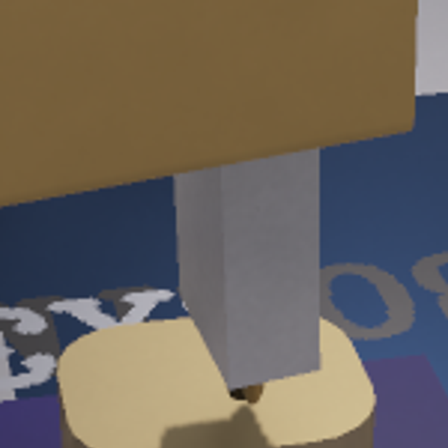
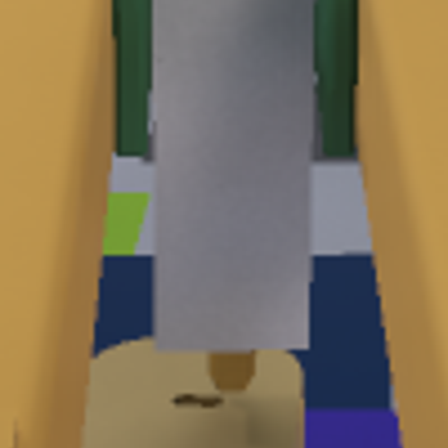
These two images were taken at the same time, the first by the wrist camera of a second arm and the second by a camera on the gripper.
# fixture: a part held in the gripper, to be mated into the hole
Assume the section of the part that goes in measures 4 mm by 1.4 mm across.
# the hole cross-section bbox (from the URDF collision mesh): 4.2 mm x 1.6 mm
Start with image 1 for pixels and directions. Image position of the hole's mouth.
(236, 385)
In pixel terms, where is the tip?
(249, 395)
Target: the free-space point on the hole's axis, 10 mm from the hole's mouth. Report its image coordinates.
(237, 269)
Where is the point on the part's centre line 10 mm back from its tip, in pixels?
(246, 282)
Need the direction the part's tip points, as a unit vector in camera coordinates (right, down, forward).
[0.04, 0.84, 0.54]
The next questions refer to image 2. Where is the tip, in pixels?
(231, 389)
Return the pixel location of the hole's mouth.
(197, 400)
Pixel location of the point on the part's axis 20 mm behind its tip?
(232, 165)
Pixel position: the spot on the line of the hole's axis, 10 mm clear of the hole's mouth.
(191, 288)
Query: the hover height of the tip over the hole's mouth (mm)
1
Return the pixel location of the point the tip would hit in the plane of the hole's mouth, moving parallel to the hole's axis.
(232, 398)
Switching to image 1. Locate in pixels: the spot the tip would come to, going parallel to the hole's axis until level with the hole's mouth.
(249, 404)
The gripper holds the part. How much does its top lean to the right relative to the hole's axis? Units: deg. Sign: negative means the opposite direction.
-2
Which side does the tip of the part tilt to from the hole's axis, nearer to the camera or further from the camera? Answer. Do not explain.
Further
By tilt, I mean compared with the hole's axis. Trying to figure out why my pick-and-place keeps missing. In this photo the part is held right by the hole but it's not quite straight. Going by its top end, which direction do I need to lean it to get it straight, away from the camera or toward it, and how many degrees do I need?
Away from the camera, 3°
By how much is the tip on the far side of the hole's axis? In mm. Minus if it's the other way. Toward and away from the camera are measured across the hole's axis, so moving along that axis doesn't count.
-3
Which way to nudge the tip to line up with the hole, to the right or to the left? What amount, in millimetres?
1 mm left
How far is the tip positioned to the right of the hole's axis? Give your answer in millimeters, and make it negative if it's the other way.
+1
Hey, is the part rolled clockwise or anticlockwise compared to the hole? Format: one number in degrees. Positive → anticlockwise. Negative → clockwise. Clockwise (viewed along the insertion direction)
+6
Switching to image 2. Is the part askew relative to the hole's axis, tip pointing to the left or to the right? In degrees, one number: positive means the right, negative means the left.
-3
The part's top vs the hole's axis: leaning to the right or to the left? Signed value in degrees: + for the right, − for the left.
+3
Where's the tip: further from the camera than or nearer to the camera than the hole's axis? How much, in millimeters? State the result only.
0 mm
